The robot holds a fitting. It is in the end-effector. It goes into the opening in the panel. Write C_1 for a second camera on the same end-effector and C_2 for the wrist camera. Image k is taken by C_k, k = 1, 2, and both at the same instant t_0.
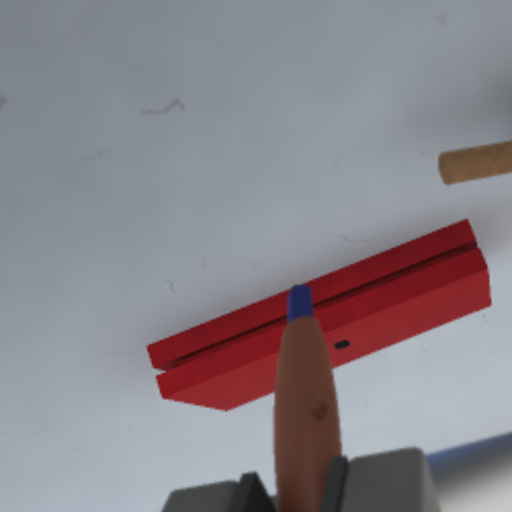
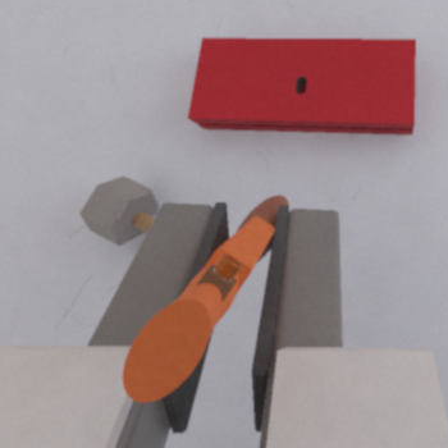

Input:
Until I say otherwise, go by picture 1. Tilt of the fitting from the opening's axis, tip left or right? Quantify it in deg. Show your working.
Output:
Tip at [299, 293]
20 mm back along its center line: [305, 420]
If it were straight, that would be at [343, 417]
The difference has a component of 35.0 px left
At about 7.34 px/mm, that's 35.0 / 7.34 = 4.8 mm
Its back end leans asin(4.8 / 20) = 14° that way, so its tip points right
Answer: 14 degrees right
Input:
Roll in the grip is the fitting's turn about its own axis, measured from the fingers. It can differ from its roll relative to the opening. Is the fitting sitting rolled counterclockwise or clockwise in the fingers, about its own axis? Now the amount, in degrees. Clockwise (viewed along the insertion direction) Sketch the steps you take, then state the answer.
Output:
Across its tip, its midline runs from [288, 292] to [309, 294]
Square in the fingers, that would run from [289, 295] to [309, 291]
So it's rolled about 31° clockwise
Answer: 31 degrees clockwise
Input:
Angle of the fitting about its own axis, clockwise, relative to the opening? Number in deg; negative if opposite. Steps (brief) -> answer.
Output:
Across its tip, its midline runs from [288, 292] to [309, 294]
Matched to the opening, that would run from [289, 295] to [309, 291]
So it's rolled about 31° clockwise
Answer: +31
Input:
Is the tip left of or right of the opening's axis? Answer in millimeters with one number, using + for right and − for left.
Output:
-4.0
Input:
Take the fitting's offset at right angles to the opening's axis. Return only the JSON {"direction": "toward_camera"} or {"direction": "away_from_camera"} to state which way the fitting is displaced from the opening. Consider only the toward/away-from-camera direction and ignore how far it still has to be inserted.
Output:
{"direction": "toward_camera"}
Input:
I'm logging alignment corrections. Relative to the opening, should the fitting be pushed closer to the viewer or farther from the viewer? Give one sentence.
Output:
It should be pushed farther from the viewer.
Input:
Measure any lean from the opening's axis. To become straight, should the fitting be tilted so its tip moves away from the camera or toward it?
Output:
It should be tilted so its tip moves toward the camera.
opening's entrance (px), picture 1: [342, 344]
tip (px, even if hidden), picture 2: [272, 215]
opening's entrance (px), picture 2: [301, 85]
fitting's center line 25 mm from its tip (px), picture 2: [260, 230]
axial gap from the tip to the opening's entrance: 2.0 mm
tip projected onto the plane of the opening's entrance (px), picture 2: [274, 216]
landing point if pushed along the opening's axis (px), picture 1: [295, 281]
